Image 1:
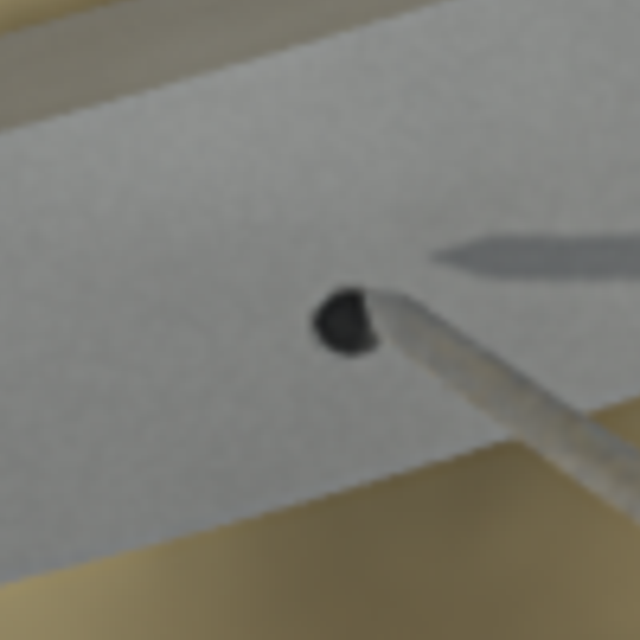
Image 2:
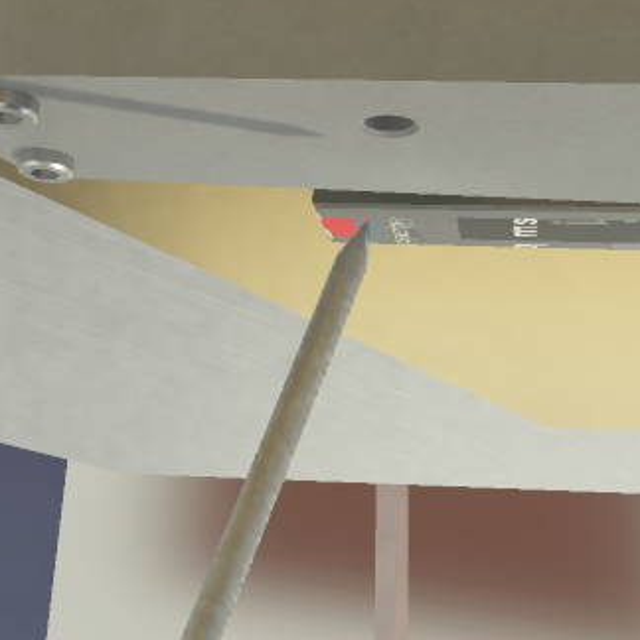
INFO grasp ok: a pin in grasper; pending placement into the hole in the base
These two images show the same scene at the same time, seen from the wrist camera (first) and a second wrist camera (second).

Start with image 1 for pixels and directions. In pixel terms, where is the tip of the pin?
(365, 294)
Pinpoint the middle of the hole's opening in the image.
(352, 325)
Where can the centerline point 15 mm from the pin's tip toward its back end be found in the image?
(488, 382)
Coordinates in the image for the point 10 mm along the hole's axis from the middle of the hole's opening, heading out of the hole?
(363, 385)
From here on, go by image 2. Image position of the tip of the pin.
(367, 222)
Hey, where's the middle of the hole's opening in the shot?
(388, 126)
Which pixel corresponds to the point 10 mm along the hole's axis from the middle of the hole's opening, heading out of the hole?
(387, 239)
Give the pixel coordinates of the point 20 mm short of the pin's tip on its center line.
(281, 437)
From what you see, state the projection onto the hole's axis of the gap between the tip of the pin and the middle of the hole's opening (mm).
7.3
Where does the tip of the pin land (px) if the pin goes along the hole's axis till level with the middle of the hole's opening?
(368, 143)
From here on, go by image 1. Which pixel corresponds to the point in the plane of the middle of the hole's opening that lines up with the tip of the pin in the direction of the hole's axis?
(357, 255)
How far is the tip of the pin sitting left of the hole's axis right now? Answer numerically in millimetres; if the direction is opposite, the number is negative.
-1.0
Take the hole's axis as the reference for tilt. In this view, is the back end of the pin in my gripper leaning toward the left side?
No
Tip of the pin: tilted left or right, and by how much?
Left by 19°
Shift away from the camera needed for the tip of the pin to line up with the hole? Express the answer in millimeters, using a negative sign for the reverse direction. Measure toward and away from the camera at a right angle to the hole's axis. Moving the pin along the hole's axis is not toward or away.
4.0
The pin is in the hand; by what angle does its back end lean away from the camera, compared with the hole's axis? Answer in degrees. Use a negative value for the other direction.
3
